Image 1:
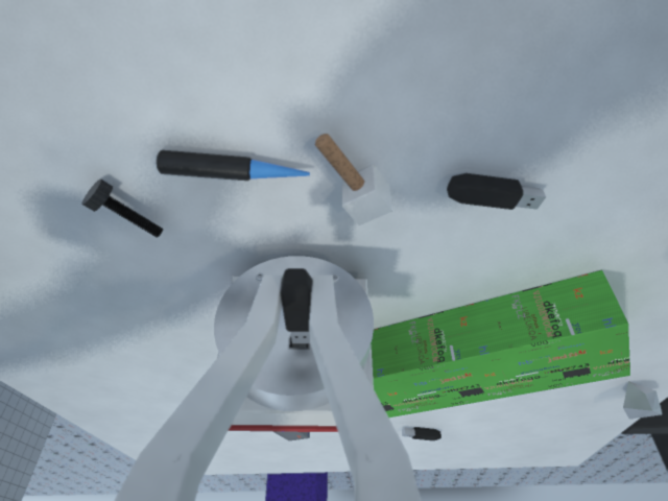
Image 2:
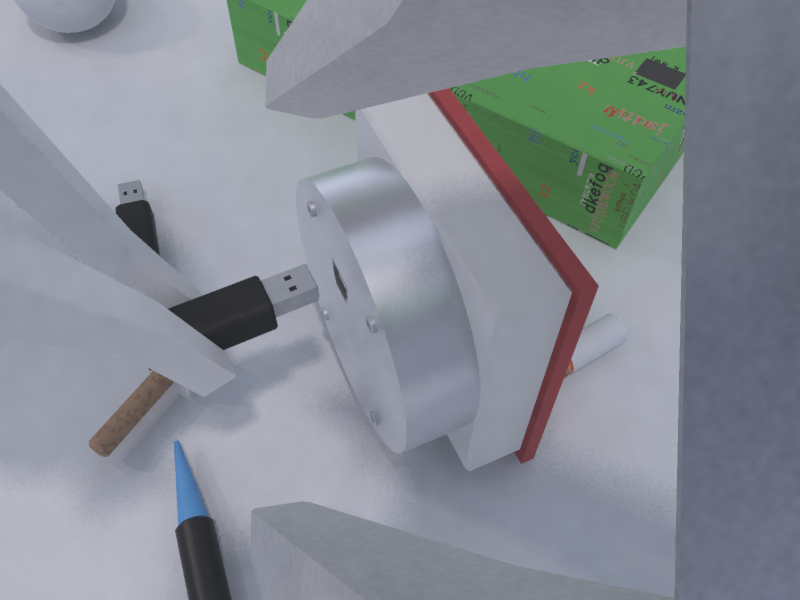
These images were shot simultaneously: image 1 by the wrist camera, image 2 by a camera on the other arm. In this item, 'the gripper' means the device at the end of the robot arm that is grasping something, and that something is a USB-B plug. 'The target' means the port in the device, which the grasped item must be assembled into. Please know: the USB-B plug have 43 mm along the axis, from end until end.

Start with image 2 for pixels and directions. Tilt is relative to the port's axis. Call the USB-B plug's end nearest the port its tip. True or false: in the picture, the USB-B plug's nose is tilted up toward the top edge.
True

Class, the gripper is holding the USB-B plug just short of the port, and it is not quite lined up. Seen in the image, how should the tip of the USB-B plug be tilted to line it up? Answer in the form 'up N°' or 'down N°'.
down 2°

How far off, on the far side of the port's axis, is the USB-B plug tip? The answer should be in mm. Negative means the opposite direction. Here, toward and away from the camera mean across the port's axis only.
-0.3

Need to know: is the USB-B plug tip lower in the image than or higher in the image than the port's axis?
Higher

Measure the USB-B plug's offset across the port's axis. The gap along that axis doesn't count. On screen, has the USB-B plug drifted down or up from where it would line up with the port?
Up
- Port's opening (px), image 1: [299, 340]
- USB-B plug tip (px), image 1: [301, 336]
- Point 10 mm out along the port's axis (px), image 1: [298, 329]
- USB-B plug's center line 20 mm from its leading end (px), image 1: [299, 311]
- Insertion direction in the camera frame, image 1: [-0.03, 0.64, 0.77]
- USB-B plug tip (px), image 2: [313, 283]
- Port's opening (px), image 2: [340, 282]
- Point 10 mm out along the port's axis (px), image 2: [302, 295]
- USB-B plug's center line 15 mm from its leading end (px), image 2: [256, 305]
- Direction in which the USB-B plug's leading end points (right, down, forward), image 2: [0.90, -0.37, 0.25]
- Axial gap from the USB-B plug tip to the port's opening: 6.5 mm
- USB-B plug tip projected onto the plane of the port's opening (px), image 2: [337, 275]
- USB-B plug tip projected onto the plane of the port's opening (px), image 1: [302, 343]

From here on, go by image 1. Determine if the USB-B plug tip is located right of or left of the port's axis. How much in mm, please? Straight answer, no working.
1.3 mm right

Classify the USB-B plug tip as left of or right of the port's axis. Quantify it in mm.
1.3 mm right

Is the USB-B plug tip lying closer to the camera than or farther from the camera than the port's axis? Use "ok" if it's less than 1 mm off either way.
Closer

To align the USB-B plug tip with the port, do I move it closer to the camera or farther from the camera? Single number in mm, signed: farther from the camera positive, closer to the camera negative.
1.6
